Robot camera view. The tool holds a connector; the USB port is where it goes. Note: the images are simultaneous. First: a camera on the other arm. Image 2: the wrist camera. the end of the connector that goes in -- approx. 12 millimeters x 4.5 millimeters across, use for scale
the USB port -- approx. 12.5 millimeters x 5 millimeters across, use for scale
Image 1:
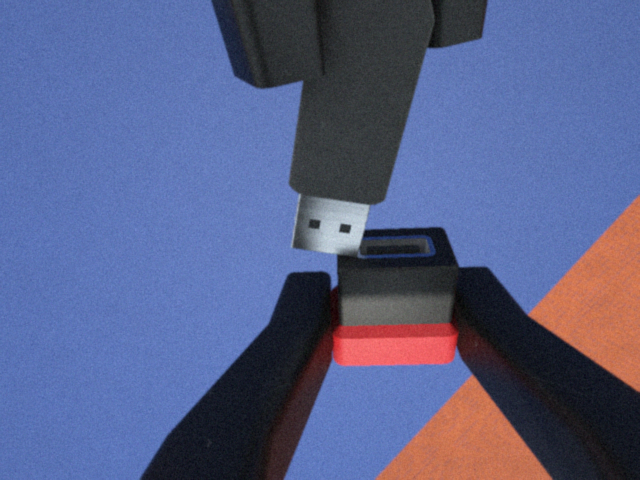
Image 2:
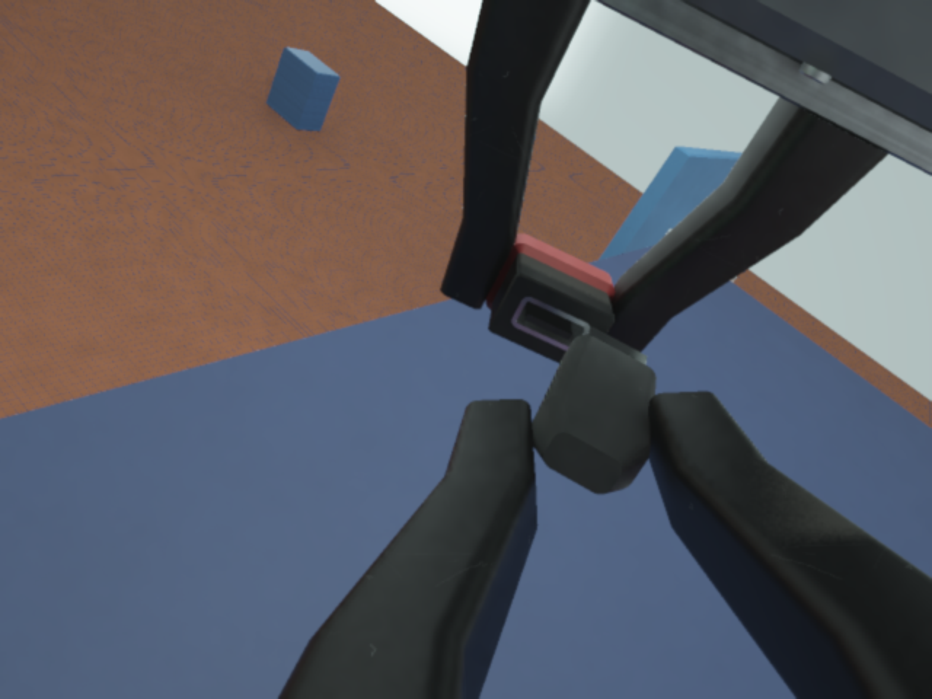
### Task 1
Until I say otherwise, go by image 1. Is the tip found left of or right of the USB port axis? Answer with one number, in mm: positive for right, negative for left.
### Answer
-13
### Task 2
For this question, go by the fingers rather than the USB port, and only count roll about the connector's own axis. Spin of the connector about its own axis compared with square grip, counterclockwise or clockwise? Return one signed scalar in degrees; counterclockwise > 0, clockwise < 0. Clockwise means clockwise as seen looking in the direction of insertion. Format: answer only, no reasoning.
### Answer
-29
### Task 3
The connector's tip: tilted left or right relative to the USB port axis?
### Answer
left
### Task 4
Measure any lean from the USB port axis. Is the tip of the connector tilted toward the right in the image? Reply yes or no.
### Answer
no
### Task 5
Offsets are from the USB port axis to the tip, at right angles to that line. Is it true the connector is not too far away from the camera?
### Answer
Yes
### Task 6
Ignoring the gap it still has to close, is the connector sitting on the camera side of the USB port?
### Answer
Yes
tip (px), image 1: [324, 246]
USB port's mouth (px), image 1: [393, 246]
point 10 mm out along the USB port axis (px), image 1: [395, 198]
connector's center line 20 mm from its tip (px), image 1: [345, 142]
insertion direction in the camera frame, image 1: [0.05, 0.83, 0.55]
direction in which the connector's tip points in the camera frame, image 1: [-0.16, 0.82, 0.55]
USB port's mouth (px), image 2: [550, 325]
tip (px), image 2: [613, 350]
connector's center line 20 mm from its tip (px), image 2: [602, 390]
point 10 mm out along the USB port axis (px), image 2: [551, 347]
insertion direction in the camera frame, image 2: [0.10, -0.43, 0.90]
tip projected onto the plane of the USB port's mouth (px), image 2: [612, 347]
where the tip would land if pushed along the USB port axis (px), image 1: [324, 252]
